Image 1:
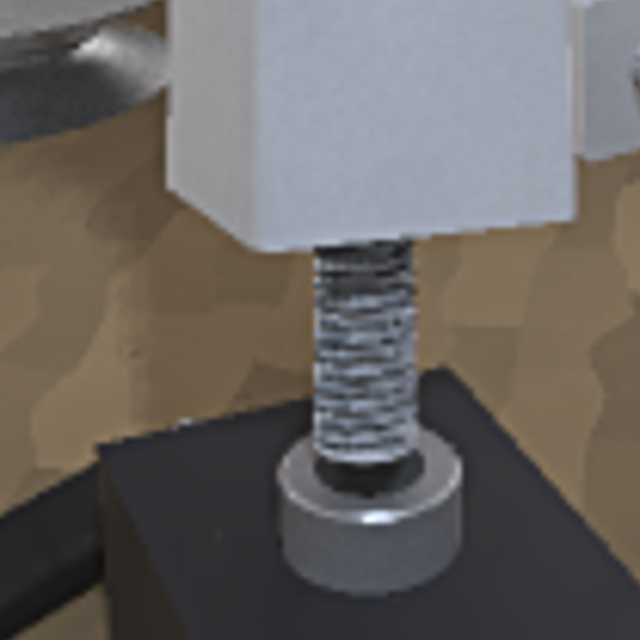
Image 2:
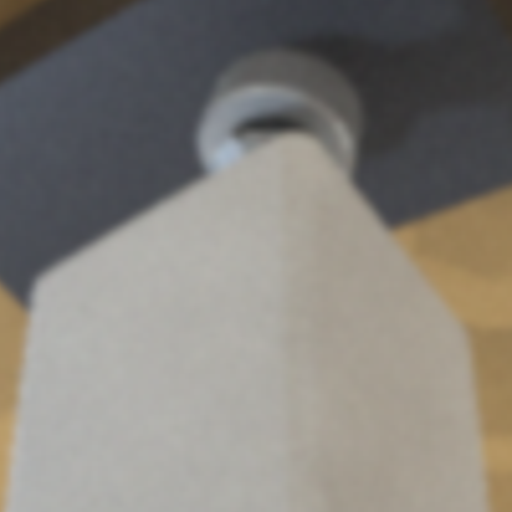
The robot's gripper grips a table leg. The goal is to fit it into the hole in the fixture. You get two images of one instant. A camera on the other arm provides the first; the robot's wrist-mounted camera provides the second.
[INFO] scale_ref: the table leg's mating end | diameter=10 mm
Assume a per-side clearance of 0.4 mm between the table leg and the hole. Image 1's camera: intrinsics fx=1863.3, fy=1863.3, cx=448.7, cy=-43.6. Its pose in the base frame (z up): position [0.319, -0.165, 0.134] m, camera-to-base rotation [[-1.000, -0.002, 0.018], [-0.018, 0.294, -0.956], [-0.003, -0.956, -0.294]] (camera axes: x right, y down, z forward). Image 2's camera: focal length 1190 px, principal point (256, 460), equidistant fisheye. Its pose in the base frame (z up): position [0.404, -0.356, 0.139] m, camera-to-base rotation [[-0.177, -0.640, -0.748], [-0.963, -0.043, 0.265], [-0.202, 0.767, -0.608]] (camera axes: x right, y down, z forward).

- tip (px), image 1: (365, 446)
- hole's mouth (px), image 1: (370, 465)
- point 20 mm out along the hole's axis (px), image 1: (366, 277)
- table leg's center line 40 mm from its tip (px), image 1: (362, 28)
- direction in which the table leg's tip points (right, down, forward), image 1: [0.00, 1.00, 0.09]
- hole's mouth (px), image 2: (273, 154)
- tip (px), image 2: (255, 168)
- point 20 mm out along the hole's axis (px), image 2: (235, 273)
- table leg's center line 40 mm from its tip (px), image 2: (255, 443)
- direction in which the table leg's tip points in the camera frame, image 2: [0.00, -0.76, 0.65]
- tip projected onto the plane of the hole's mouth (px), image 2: (261, 152)
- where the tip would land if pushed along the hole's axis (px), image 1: (365, 473)
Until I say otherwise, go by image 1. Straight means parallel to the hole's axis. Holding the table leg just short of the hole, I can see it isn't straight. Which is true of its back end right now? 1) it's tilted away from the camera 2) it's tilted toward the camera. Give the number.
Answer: 1
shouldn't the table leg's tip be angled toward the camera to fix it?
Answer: no
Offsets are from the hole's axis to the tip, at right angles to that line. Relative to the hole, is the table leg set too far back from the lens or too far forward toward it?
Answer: Too far forward toward the lens, 1.4 mm.
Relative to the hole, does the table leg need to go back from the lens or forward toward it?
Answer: Back from the lens, 1.4 mm.
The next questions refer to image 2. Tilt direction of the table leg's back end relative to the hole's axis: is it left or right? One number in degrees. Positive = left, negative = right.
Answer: -11
